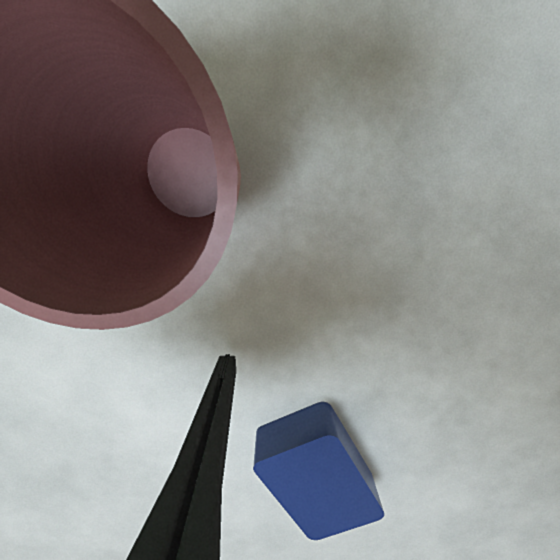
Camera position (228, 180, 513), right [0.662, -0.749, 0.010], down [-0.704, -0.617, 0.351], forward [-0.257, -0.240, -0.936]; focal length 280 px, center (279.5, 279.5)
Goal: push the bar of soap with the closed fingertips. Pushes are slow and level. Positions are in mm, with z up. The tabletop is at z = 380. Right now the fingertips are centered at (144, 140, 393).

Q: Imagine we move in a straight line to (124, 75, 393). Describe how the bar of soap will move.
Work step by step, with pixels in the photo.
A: The push goes from (228, 362) to (295, 443).
In the photo, it goes mostly down.
The center of mass is at (319, 472).
The push's line passes through the center of mass.
Pushing down, through the center of mass, slides it with almost no turn.
Answer: It slides along with almost no turn.
